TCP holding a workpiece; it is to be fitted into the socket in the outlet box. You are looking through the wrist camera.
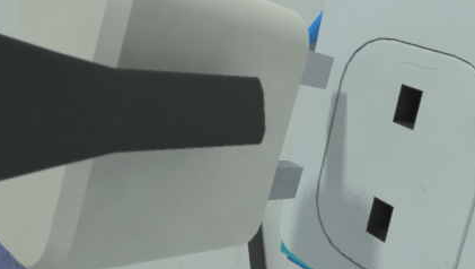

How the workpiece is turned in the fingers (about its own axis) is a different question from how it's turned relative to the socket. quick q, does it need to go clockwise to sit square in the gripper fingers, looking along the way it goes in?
no
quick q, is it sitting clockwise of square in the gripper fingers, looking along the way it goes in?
yes
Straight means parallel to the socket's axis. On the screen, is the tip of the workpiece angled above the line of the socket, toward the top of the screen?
No
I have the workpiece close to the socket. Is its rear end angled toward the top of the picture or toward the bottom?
Top
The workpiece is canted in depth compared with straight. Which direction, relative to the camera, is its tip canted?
Away from the camera
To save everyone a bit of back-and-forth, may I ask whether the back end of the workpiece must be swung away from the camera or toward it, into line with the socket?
Away
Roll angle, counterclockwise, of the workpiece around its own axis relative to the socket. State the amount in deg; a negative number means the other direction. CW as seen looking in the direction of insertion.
1
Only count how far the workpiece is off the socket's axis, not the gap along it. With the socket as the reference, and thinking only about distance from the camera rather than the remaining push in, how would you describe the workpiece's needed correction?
Closer to the camera
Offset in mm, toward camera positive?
-15.7 mm
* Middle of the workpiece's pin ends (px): [308, 125]
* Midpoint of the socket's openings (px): [393, 164]
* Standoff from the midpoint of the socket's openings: 5.9 mm
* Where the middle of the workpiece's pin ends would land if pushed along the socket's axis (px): [330, 125]
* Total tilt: 9°
